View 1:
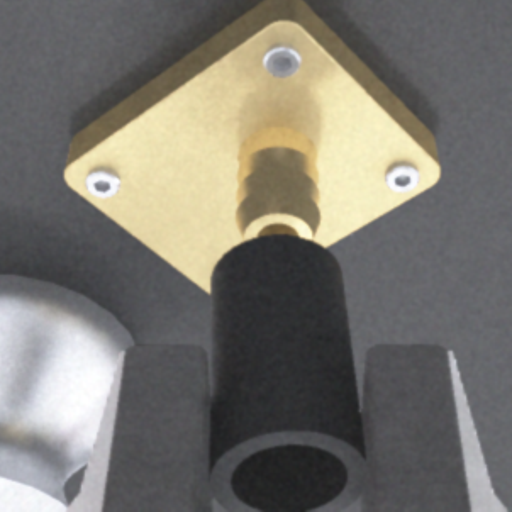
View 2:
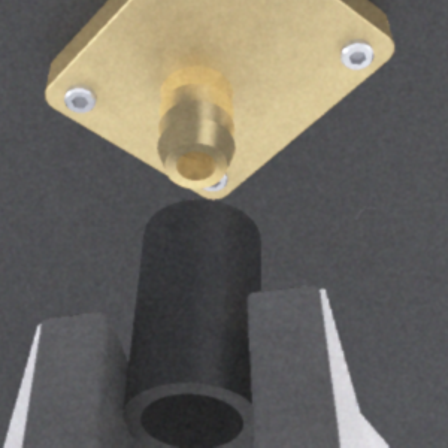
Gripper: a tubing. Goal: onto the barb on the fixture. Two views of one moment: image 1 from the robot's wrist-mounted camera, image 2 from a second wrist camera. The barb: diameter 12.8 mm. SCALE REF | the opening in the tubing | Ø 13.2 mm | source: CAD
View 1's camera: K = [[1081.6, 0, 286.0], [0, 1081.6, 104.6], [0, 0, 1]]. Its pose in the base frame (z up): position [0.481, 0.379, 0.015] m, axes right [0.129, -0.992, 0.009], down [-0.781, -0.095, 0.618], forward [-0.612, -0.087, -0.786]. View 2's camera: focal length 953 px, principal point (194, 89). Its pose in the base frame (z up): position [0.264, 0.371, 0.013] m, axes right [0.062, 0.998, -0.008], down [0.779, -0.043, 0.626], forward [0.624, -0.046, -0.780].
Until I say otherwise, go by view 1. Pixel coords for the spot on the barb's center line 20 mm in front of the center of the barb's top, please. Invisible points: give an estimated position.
(278, 347)
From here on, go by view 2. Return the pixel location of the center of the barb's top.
(196, 166)
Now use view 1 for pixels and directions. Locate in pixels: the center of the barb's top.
(278, 238)
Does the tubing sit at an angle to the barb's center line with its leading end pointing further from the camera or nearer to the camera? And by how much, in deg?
Further, 1 deg
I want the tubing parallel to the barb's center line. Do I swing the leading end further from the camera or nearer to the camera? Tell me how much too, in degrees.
Nearer, 1 deg
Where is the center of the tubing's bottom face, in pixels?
(276, 280)
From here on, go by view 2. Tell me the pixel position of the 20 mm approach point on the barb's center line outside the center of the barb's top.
(195, 262)
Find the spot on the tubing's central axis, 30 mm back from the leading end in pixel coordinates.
(192, 416)
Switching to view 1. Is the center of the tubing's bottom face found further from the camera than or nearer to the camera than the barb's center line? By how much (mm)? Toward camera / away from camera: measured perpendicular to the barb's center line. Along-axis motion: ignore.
Nearer, 4.0 mm
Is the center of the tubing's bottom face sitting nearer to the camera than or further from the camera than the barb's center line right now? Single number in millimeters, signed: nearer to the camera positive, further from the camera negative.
4.0
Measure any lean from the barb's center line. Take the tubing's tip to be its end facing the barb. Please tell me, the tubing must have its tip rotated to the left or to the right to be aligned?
To the right.
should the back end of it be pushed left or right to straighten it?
left
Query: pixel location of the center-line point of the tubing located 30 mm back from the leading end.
(289, 474)
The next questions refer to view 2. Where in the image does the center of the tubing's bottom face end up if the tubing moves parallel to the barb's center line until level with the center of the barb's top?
(202, 183)
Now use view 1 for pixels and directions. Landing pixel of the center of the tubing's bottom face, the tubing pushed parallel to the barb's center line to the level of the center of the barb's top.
(276, 219)
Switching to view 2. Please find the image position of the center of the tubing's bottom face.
(202, 238)
